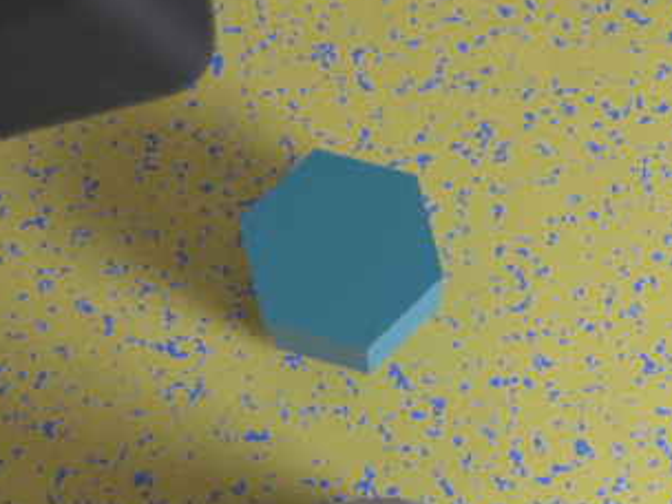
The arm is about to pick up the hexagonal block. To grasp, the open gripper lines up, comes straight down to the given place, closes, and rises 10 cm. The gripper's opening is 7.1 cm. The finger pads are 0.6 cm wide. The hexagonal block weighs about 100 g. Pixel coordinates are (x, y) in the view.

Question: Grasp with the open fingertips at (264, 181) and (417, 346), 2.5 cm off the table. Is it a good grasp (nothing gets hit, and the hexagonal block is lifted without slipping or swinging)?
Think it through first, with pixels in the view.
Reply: Way in: clear.
The fingers overlap it by 1.9 cm from their tips.
Width at the pads: 5.4 cm
Once gripped, the pads press on it head-on.
Weight: about 100 g
Center of mass: (343, 265), 0.1 cm horizontally from the middle of where it's gripped
The pads can hold that.
Answer: Yes
